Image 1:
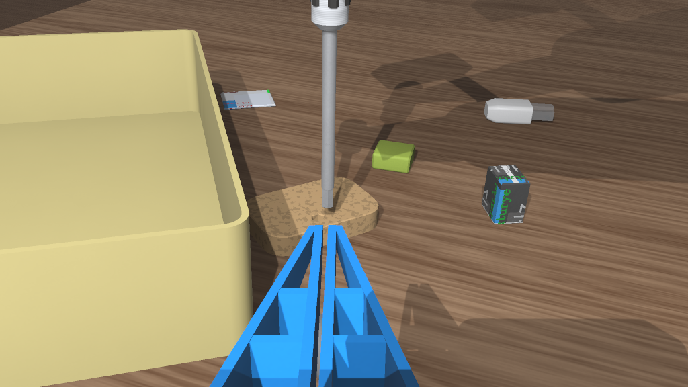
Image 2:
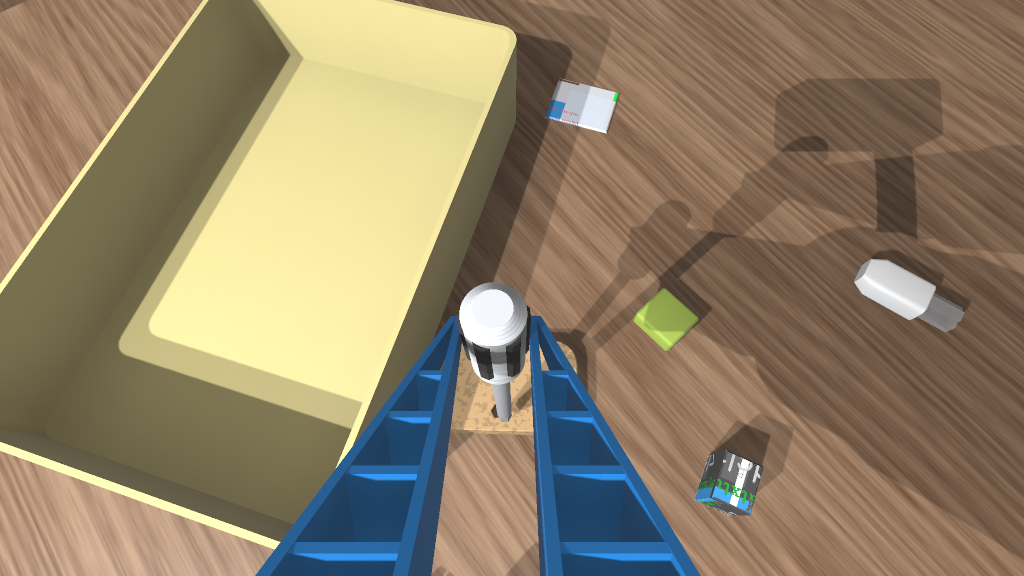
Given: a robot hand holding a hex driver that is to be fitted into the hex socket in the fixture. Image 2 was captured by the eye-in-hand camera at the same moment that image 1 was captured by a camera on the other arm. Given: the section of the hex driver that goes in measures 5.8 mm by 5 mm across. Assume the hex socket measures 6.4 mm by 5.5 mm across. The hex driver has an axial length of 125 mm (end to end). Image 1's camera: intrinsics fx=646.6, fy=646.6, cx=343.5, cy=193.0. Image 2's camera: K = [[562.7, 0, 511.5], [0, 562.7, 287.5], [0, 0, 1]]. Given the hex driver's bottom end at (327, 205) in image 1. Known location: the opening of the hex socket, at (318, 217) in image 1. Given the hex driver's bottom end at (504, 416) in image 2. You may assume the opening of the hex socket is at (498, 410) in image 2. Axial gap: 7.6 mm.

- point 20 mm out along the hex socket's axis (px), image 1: (319, 180)
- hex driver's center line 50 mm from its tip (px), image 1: (328, 106)
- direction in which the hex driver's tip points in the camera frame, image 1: [-0.02, 0.87, 0.50]
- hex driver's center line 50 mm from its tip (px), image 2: (501, 388)
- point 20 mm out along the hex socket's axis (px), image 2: (497, 401)
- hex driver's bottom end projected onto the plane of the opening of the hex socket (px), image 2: (505, 419)
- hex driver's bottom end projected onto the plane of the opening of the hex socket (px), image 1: (327, 219)
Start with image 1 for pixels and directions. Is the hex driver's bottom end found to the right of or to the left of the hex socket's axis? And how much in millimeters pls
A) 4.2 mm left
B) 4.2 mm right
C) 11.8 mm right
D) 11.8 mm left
B
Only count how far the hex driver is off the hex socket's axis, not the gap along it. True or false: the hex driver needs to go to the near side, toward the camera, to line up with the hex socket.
False
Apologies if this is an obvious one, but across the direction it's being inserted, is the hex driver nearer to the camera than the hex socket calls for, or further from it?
nearer
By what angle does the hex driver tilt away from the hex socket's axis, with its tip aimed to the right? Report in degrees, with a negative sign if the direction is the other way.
+1
